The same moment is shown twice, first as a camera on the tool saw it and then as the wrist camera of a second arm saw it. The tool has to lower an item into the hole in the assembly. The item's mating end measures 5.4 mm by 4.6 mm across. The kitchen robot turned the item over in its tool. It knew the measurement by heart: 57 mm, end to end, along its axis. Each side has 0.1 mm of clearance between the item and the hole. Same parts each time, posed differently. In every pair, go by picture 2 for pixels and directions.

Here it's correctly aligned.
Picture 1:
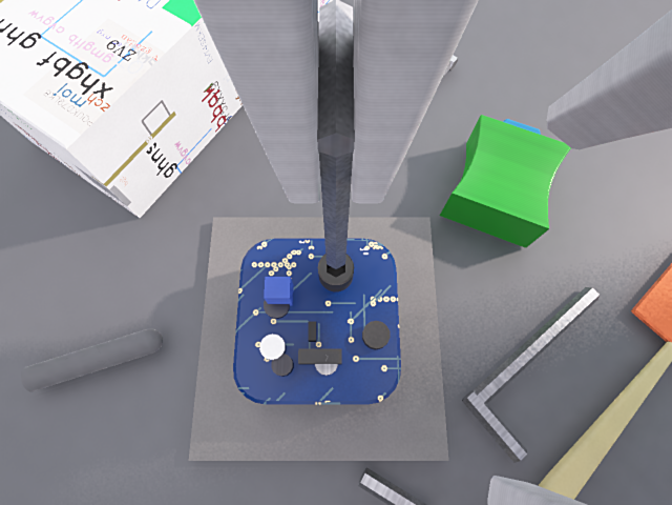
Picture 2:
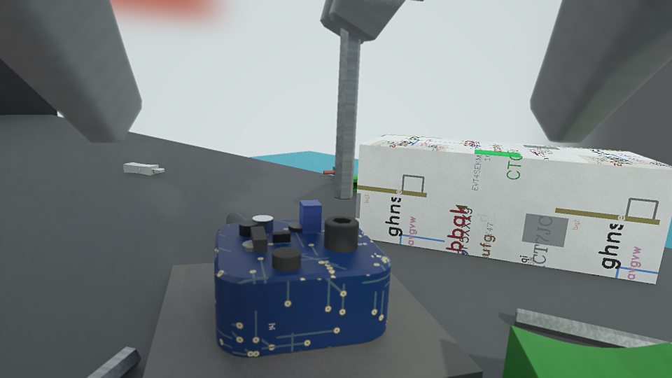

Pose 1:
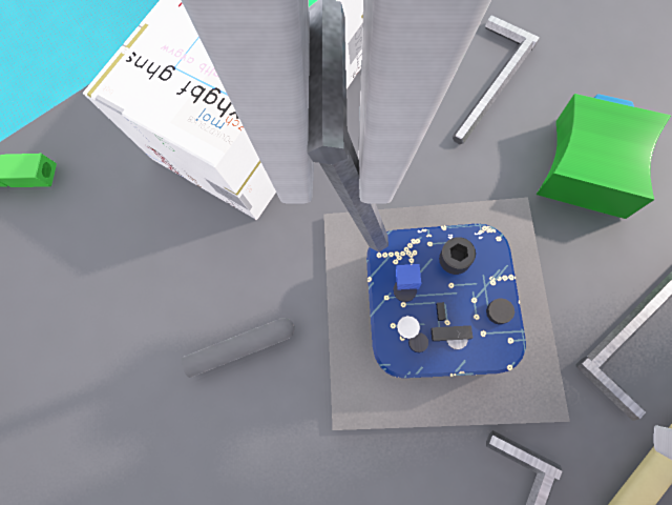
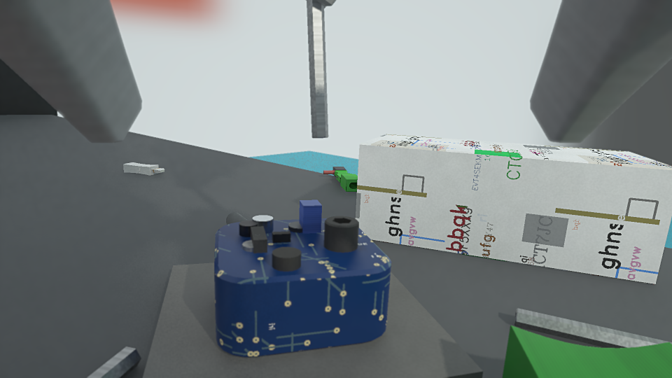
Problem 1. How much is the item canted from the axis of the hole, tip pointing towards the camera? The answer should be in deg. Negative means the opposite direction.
6
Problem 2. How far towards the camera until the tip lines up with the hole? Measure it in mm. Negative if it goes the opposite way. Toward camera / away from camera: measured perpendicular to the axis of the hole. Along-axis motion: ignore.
21.7
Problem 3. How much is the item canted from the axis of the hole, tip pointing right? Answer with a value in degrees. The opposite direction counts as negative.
4

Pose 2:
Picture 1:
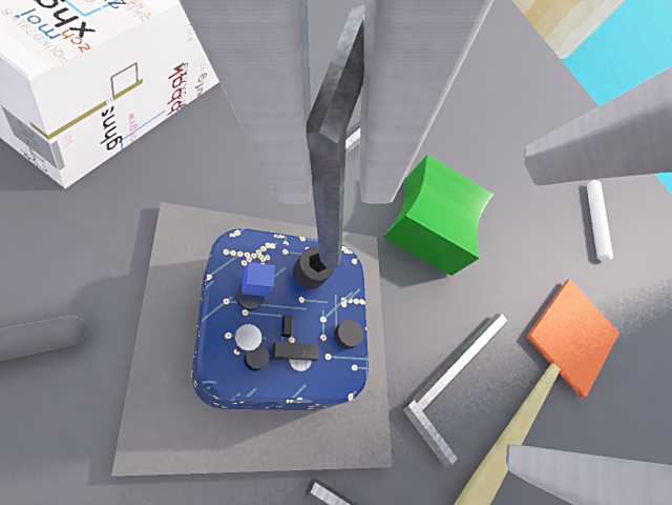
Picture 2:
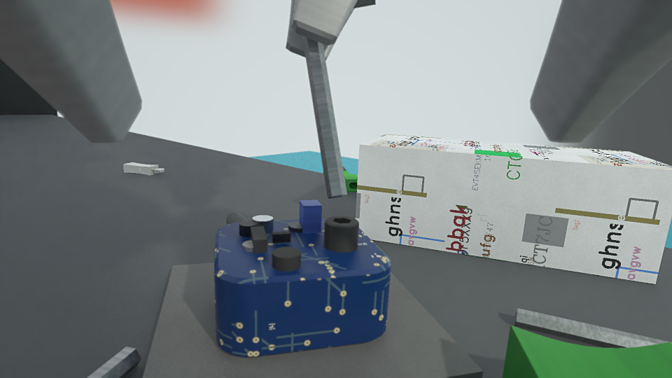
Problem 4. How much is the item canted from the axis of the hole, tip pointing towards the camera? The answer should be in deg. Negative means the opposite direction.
18
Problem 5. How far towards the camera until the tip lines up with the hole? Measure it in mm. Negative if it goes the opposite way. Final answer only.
-1.6
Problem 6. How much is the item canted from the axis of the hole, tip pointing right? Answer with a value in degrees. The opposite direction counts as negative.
12

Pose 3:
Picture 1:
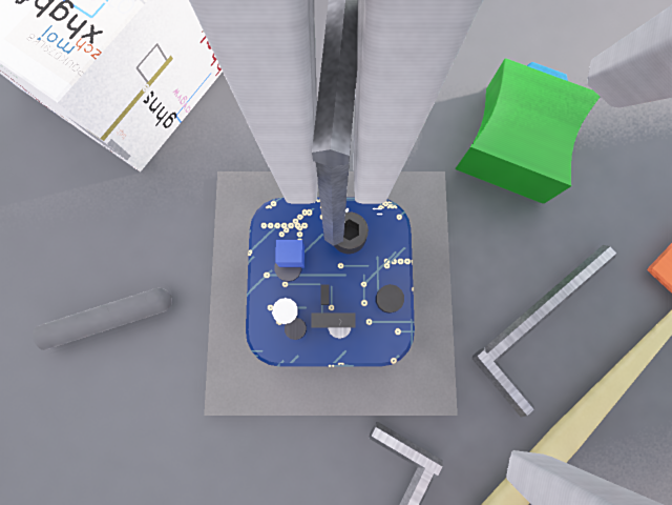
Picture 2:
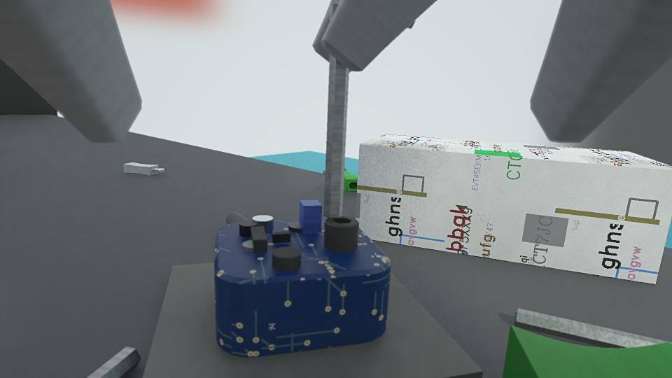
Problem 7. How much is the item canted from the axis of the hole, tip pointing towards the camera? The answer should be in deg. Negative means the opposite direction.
0
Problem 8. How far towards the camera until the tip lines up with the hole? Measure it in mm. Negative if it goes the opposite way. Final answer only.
3.2
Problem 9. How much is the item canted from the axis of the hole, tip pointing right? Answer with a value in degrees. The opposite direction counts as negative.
0
